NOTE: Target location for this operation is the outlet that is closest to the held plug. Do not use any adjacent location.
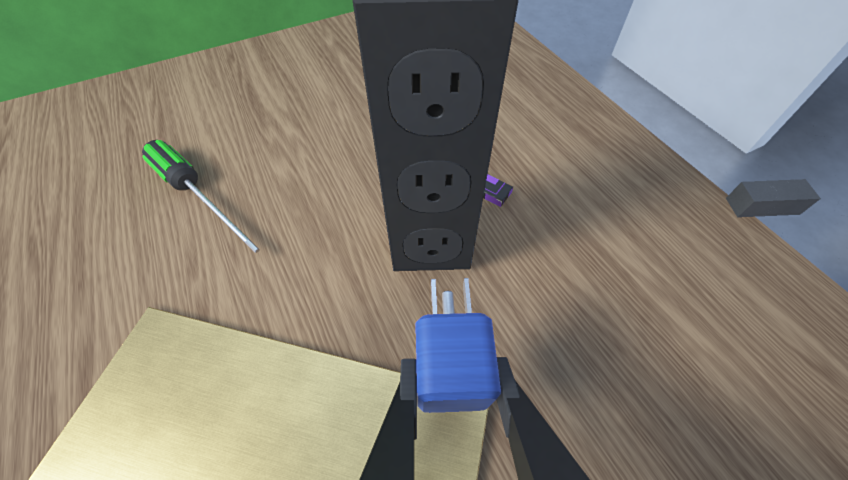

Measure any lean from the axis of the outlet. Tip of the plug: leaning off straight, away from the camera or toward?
Toward

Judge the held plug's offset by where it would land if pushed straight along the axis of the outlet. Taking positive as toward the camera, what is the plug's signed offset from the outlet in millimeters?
-12 mm

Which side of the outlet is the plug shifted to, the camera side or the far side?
The far side, 12 mm.

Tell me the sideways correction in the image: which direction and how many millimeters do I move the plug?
Left, 4 mm

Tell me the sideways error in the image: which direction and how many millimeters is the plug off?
Right, 4 mm

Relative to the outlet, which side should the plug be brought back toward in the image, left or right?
Left
